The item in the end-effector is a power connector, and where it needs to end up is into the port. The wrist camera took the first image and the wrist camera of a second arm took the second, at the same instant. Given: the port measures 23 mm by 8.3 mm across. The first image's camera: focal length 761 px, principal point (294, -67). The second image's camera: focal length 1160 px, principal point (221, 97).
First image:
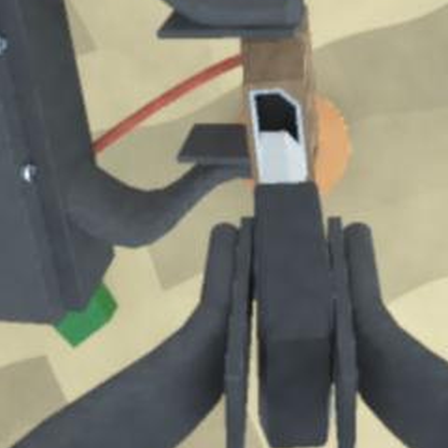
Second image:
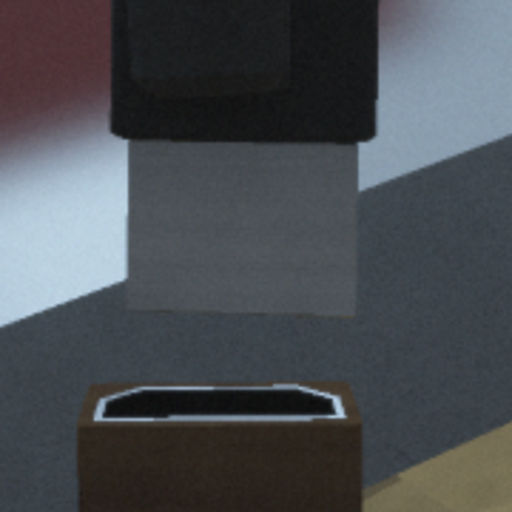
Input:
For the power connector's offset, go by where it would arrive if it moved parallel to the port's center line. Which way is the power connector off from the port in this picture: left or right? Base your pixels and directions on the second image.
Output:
right
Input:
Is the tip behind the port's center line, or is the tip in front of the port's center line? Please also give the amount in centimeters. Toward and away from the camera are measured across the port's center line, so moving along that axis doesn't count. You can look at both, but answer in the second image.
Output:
0.01 cm behind
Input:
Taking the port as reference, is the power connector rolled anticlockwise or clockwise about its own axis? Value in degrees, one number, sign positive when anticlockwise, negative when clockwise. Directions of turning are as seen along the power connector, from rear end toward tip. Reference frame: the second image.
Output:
-5
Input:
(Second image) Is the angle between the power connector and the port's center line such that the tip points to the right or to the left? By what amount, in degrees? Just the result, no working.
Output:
1 deg left
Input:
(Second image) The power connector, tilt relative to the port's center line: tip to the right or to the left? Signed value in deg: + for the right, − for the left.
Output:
-1
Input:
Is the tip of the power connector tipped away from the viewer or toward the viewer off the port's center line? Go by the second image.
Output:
toward
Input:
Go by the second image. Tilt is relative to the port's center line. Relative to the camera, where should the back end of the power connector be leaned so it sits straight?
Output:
Toward the camera
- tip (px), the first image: (281, 181)
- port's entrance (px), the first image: (279, 141)
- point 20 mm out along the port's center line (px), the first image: (278, 204)
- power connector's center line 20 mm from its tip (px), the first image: (287, 255)
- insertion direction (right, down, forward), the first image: [-0.01, -0.30, 0.95]
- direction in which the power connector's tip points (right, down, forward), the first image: [-0.07, -0.32, 0.95]
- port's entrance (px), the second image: (219, 402)
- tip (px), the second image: (242, 307)
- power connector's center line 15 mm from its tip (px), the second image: (244, 158)
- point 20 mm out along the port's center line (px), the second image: (217, 207)
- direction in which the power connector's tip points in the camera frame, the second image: [-0.01, 1.00, 0.02]
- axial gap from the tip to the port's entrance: 0.98 cm
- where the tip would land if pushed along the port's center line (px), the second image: (243, 402)
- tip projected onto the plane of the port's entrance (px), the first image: (281, 152)
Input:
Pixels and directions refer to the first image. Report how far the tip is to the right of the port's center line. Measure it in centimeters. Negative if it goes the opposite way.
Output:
0.04
